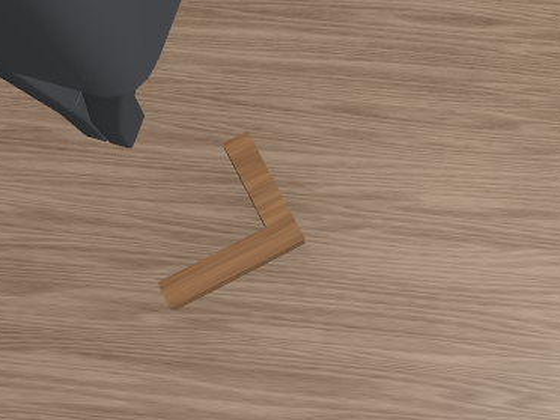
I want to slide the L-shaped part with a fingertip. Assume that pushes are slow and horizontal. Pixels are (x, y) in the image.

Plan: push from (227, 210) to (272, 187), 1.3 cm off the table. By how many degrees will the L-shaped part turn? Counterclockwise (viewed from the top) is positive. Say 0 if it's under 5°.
-14
